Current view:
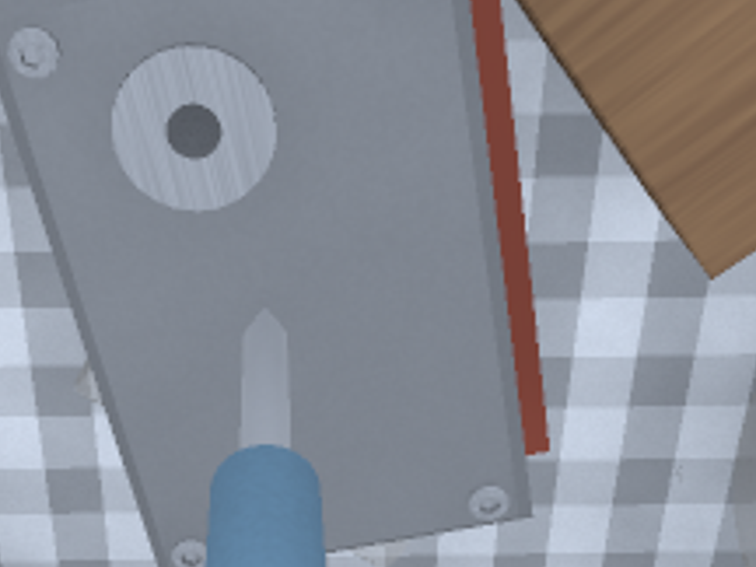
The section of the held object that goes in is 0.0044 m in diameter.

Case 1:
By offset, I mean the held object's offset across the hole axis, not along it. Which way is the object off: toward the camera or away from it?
Away from the camera, 16 mm.
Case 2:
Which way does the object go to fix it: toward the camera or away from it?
Toward the camera, 16 mm.
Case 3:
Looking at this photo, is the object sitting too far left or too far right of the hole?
It's sitting too far right.
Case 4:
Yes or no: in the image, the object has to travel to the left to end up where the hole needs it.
Yes
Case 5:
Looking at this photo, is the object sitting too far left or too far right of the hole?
It's sitting too far right.
